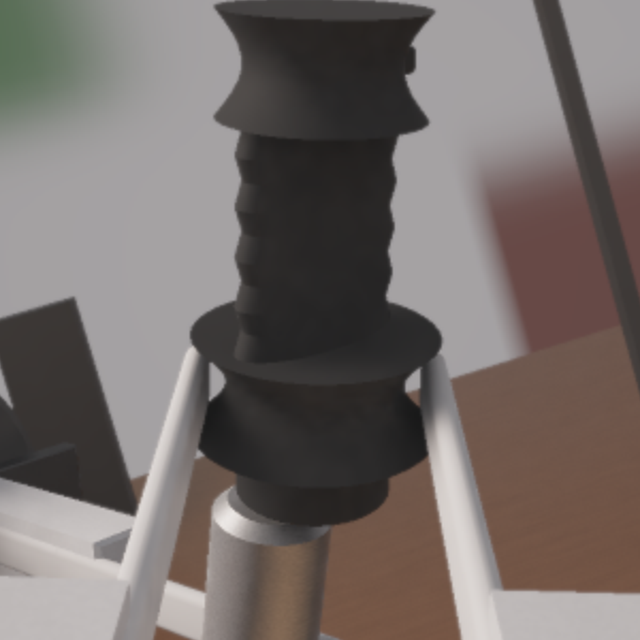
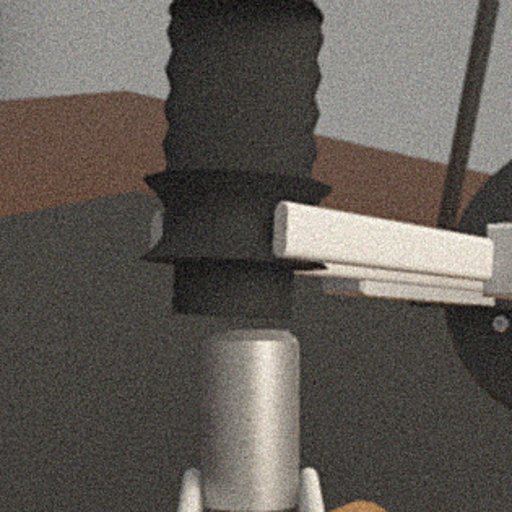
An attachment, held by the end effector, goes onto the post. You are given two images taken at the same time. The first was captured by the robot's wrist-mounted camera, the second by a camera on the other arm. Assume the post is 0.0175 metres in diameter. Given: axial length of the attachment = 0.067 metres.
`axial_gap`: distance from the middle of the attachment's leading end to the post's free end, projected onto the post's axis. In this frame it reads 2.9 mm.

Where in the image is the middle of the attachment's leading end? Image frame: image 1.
(312, 487)

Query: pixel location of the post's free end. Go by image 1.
(273, 500)

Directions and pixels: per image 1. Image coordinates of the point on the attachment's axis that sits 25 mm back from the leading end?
(316, 323)

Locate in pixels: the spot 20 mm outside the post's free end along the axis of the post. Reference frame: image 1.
(286, 373)

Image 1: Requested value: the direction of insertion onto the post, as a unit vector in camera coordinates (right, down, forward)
[-0.10, 0.95, 0.30]

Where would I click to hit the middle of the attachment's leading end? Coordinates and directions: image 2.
(231, 316)

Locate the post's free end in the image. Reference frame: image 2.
(250, 331)

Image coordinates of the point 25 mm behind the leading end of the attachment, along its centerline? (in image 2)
(238, 178)

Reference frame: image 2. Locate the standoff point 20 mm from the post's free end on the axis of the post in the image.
(250, 219)

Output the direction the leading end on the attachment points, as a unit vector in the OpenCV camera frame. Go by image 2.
[-0.05, 1.00, 0.08]

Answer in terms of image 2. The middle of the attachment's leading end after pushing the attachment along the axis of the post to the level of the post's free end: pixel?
(231, 332)

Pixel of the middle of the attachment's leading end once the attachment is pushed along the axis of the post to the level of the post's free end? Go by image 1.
(310, 504)

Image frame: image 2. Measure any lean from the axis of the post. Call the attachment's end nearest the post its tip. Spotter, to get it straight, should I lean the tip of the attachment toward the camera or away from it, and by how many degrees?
Toward the camera, 3°

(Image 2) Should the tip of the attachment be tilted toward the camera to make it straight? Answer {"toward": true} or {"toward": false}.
{"toward": true}

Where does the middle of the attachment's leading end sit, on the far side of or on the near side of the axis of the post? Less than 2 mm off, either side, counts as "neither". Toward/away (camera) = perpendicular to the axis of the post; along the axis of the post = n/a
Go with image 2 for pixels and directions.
far side

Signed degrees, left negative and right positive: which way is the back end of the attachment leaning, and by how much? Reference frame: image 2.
+3°

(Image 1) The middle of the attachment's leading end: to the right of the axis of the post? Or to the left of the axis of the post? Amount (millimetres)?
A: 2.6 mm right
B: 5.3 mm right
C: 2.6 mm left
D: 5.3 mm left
B

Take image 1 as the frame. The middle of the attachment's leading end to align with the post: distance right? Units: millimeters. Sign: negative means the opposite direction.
-5.3
